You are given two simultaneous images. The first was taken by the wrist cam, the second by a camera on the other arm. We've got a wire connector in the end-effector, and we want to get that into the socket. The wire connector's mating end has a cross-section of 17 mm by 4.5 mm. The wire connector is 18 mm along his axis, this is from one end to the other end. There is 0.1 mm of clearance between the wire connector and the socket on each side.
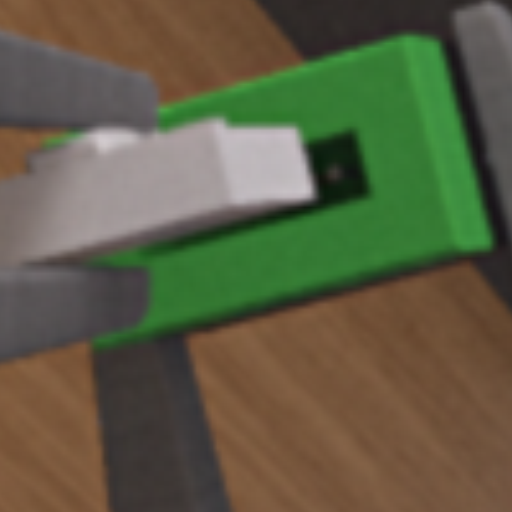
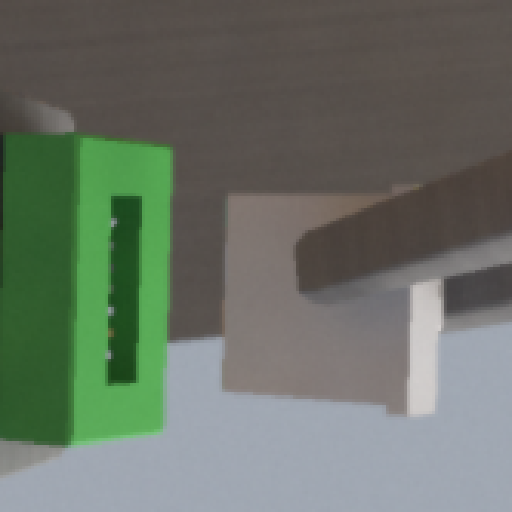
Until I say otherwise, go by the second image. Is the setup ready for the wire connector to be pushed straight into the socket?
Yes. It's lined up and straight, so push it straight in.

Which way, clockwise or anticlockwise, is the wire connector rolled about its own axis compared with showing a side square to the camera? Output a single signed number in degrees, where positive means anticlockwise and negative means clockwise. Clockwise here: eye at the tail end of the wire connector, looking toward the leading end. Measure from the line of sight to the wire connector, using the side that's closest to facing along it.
1.4

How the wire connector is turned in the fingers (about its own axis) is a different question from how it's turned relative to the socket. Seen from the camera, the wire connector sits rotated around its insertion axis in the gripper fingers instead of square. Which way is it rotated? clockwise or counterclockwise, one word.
counterclockwise

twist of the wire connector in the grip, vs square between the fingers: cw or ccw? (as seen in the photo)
ccw

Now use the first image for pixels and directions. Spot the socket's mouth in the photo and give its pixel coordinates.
(246, 195)

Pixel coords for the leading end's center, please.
(184, 198)

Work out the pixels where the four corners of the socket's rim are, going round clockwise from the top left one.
(123, 194), (355, 128), (373, 196), (140, 261)

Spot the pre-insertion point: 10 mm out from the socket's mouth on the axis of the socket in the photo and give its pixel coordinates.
(195, 196)

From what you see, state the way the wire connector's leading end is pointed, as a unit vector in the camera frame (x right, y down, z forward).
[0.24, -0.02, 0.97]

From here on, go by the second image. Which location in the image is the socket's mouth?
(124, 289)

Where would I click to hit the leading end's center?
(236, 293)

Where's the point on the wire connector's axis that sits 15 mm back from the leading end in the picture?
(392, 299)

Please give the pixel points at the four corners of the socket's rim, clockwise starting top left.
(111, 193), (141, 195), (136, 383), (106, 386)

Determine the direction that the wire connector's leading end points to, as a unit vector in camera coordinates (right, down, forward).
[-0.85, -0.02, 0.53]

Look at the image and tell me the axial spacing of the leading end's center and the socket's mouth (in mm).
11.9 mm

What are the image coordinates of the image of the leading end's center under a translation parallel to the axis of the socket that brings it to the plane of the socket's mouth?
(124, 288)

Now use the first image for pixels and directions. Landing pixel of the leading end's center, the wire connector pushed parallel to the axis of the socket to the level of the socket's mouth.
(245, 196)

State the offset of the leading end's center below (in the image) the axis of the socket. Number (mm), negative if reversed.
0.1
